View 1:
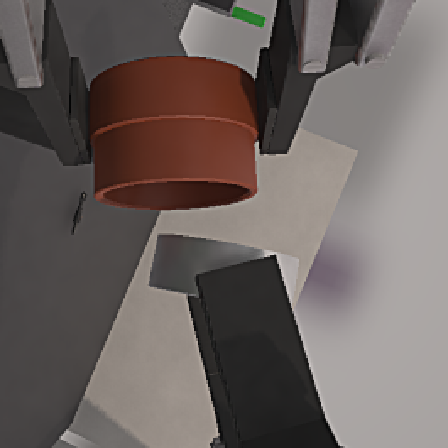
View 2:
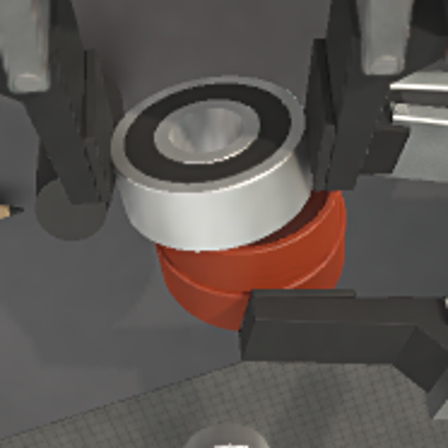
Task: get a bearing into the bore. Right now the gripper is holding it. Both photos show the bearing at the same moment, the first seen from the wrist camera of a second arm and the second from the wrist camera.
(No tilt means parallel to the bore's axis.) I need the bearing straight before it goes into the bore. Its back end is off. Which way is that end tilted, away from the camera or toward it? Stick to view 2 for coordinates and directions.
Away from the camera.
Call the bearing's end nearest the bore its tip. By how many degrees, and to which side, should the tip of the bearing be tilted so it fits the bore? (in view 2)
3° to the left
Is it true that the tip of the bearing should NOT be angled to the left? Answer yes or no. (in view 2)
no
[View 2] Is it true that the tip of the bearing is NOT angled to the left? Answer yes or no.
yes
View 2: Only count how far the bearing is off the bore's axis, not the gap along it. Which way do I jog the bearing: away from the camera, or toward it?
away
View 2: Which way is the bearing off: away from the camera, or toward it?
toward
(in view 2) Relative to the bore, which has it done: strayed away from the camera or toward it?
toward
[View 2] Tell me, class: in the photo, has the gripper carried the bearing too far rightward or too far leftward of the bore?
It has carried it too far leftward.
